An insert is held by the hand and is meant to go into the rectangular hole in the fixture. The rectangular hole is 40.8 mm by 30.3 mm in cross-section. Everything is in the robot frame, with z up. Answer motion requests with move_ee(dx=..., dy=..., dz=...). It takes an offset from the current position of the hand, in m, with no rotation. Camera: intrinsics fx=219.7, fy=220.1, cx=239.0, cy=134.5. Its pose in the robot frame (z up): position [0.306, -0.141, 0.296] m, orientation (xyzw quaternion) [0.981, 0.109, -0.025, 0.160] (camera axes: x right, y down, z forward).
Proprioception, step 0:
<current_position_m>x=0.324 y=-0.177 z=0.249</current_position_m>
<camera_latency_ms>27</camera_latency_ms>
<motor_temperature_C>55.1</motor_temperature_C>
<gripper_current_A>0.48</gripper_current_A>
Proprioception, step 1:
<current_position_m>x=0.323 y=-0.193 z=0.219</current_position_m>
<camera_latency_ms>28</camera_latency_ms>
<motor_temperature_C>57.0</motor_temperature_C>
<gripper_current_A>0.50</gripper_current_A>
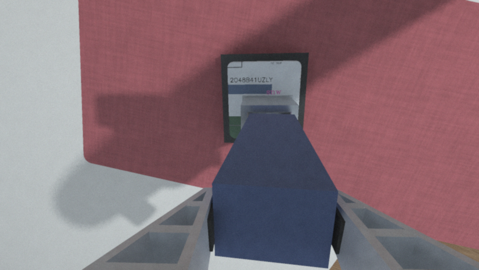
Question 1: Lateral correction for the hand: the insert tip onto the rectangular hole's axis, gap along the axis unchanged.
move_ee(dx=-0.001, dy=-0.002, dz=0.000)
